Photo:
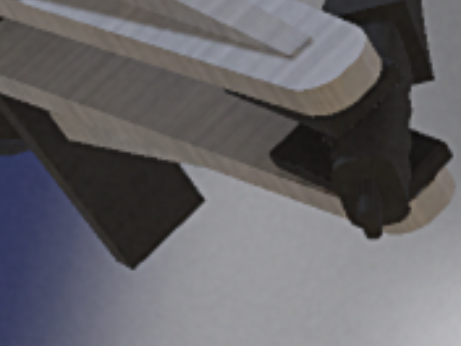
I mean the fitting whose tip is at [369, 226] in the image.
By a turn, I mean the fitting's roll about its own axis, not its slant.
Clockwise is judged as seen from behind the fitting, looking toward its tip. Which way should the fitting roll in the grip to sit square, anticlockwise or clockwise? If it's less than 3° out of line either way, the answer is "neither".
clockwise

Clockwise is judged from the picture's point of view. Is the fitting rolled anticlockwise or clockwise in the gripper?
clockwise

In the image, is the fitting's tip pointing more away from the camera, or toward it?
toward
